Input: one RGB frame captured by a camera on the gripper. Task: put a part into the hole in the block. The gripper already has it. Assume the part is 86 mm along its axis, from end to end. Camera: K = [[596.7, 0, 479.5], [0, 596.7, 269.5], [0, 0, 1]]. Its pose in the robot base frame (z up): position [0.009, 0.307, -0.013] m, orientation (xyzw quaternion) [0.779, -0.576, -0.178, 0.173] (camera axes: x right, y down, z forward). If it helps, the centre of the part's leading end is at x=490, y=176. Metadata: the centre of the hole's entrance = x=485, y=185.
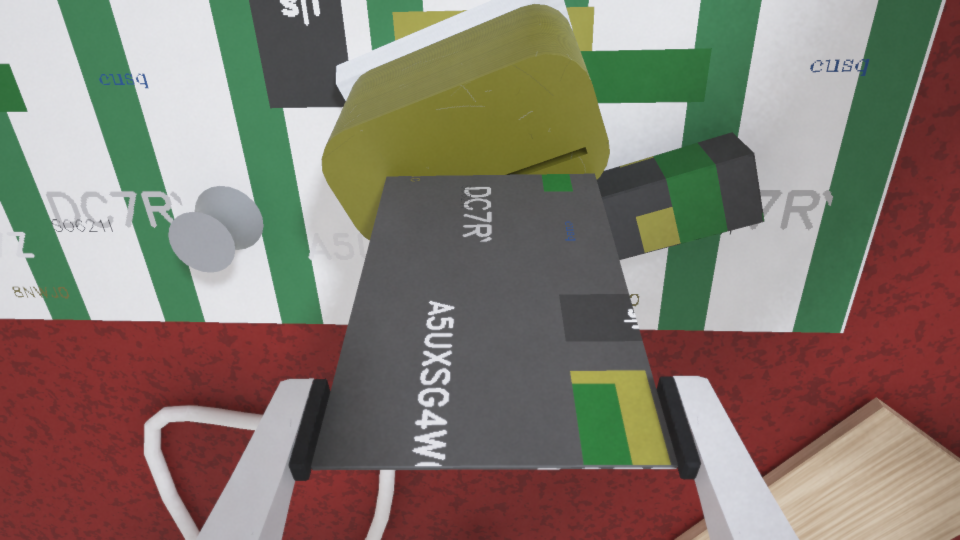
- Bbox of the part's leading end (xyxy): [391, 173, 589, 178]
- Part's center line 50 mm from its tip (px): x=491, y=304
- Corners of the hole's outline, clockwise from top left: x=391, y=214, x=584, y=147, x=586, y=154, x=394, y=220
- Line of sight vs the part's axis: 30°
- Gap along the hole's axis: 0.1 mm
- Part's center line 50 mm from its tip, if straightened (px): x=491, y=304
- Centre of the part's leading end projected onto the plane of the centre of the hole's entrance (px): x=490, y=175
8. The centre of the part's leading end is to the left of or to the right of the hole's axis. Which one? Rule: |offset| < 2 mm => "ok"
ok
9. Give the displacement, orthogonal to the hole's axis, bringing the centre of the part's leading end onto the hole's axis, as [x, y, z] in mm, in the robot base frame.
[-3.1, 0.6, -0.4]
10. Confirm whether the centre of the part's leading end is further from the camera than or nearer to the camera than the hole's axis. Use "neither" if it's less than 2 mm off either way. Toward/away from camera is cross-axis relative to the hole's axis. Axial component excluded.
Nearer
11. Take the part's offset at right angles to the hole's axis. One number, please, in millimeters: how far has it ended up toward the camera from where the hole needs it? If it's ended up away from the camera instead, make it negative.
+2.8 mm
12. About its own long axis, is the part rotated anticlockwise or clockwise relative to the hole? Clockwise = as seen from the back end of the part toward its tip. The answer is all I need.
Clockwise
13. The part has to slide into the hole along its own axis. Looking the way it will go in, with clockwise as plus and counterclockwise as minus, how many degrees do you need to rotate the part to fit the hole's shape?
-21°
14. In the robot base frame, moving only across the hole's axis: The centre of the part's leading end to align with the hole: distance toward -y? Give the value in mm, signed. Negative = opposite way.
-0.6
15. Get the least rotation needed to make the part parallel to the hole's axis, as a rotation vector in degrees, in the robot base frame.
[0, 0, 0]
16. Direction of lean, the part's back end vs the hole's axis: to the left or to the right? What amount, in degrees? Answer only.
0°
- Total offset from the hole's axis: 3.2 mm
